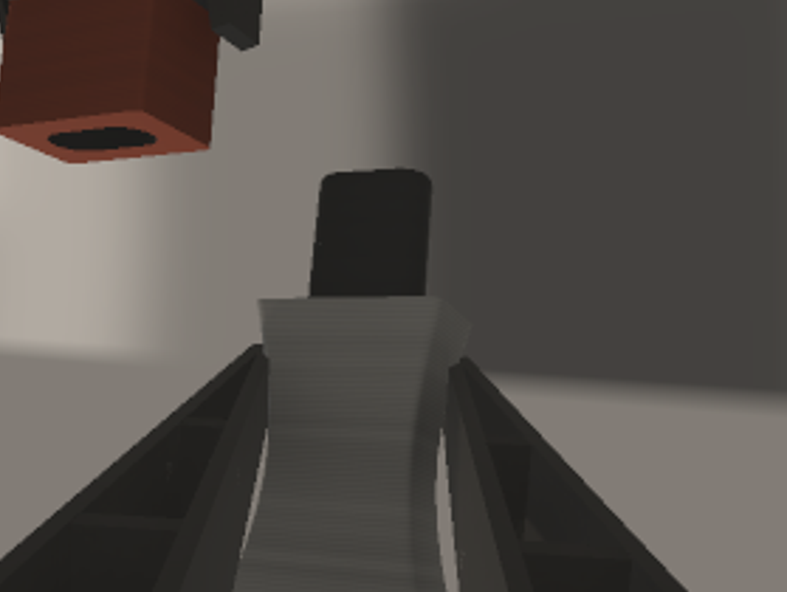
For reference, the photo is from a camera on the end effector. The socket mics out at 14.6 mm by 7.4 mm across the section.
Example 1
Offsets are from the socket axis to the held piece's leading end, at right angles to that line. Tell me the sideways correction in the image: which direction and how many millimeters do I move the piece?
Left, 32.6 mm

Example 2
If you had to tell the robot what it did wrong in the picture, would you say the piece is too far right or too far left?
I'd say it's too far right.

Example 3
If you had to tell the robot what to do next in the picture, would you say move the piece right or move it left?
I'd say move it left.

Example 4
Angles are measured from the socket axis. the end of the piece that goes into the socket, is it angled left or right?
right

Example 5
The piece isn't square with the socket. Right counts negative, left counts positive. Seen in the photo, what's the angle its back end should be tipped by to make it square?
-3.2°

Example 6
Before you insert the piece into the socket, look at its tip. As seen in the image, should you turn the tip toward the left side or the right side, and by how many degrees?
The left side, 3.2 degrees

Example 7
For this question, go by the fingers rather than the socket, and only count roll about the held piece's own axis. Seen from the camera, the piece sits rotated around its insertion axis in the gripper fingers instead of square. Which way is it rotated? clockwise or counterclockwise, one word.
counterclockwise

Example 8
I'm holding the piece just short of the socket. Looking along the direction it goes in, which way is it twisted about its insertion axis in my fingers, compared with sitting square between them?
Counterclockwise

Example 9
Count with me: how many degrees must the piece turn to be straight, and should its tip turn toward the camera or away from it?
5.1 degrees, toward the camera.

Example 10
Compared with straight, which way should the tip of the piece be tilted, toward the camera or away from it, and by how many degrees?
Toward the camera, 5.1°

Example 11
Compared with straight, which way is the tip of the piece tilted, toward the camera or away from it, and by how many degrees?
Away from the camera, 5.1°

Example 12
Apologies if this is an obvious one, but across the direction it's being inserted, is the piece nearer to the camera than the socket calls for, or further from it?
nearer
